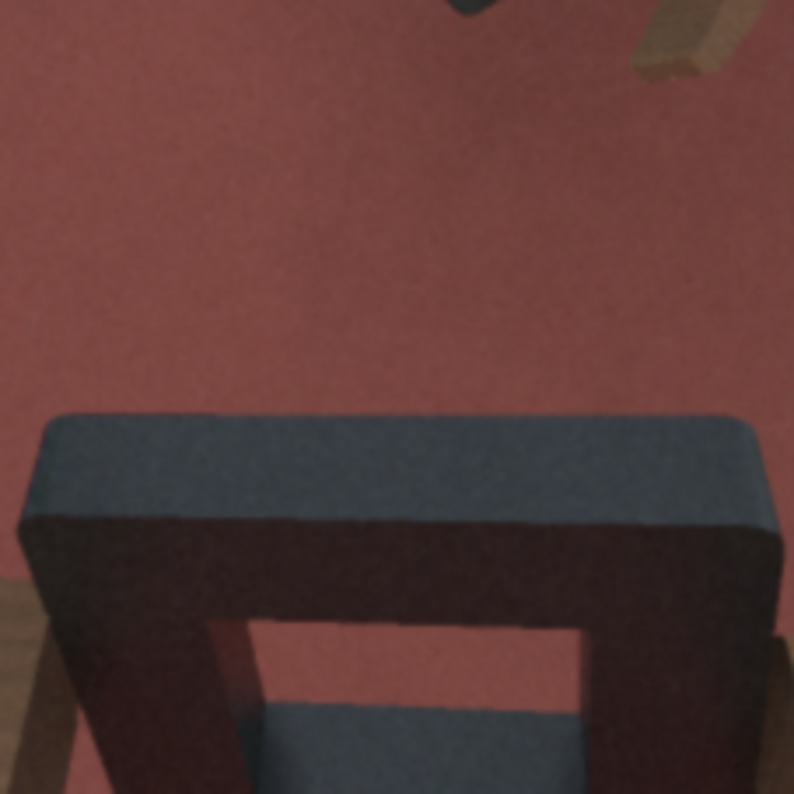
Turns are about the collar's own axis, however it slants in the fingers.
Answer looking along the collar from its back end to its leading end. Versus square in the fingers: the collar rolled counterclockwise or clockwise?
Counterclockwise
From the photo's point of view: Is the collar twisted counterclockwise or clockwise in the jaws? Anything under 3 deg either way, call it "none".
Counterclockwise
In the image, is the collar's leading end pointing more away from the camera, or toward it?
Away
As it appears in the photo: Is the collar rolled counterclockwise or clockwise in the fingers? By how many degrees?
Counterclockwise, 6 deg
